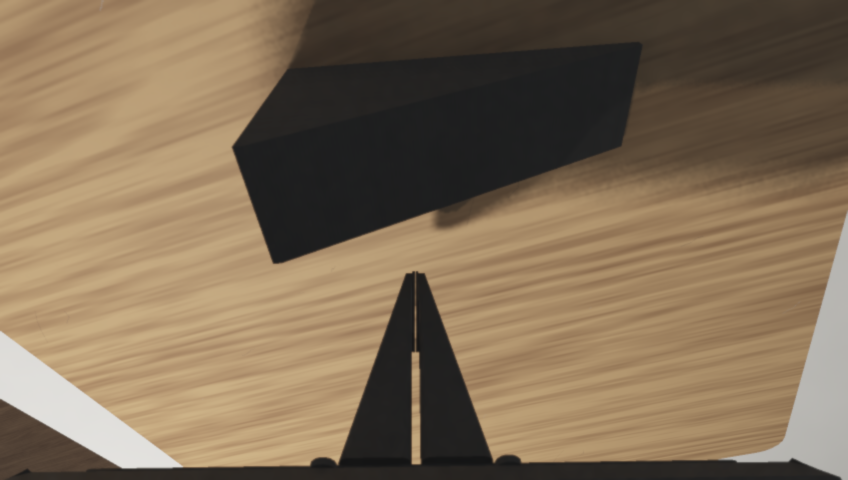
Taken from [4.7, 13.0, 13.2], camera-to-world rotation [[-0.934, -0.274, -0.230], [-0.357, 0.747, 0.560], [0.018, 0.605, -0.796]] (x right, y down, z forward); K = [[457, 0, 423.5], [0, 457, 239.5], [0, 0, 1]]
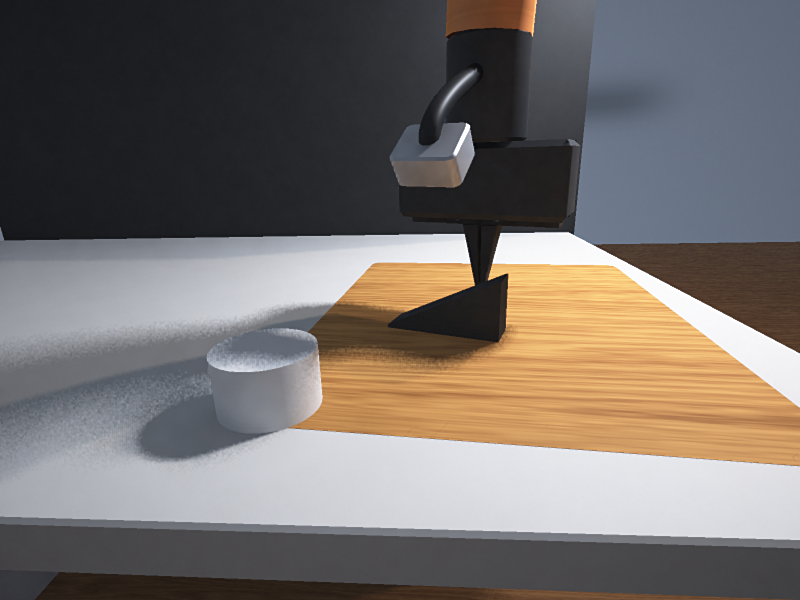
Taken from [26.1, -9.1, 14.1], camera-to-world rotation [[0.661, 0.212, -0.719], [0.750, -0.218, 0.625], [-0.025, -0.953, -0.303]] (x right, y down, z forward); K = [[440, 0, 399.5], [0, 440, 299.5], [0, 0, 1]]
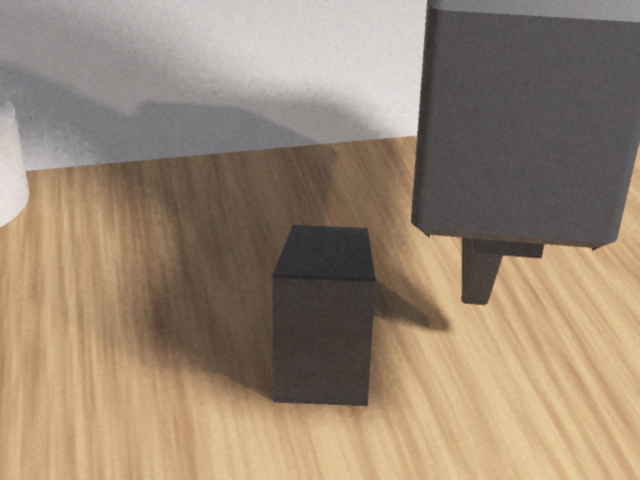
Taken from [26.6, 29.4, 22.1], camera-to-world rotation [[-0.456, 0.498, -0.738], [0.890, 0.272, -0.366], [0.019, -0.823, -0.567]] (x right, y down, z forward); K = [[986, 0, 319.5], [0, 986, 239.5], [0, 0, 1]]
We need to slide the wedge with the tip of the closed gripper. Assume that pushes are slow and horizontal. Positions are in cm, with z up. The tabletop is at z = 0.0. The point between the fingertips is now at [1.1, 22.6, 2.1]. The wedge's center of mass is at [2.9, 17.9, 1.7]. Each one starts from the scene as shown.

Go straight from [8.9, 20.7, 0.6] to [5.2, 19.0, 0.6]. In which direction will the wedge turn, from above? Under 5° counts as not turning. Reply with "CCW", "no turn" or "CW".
no turn

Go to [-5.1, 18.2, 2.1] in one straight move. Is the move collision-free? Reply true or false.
true

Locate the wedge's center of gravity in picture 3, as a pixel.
[325, 296]

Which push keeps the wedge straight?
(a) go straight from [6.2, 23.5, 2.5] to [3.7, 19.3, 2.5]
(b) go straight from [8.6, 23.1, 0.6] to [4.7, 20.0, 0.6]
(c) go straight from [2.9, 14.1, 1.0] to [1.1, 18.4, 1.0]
(b)

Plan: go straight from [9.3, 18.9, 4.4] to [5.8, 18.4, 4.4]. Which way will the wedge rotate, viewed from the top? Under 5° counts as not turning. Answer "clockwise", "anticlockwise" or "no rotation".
no rotation

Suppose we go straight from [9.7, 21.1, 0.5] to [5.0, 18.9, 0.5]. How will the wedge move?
It slides along with almost no turn.
